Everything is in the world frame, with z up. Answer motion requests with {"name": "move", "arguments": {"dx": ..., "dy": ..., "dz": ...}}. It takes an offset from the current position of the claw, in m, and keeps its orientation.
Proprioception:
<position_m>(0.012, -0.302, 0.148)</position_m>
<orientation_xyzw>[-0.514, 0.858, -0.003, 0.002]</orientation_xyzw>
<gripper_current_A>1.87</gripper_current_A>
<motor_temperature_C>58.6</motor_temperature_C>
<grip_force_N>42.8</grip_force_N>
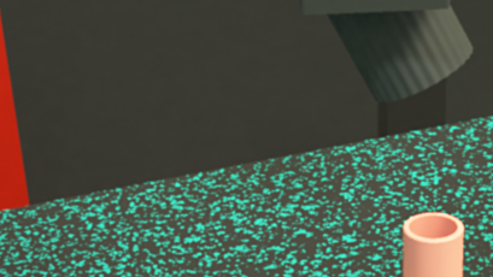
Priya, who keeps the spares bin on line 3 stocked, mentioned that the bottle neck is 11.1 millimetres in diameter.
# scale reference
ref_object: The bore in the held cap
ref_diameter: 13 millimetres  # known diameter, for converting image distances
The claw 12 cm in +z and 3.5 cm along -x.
{"name": "move", "arguments": {"dx": -0.035, "dy": 0.000, "dz": 0.120}}
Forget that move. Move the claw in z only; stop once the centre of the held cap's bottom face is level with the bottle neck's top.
{"name": "move", "arguments": {"dx": 0.000, "dy": 0.000, "dz": -0.033}}
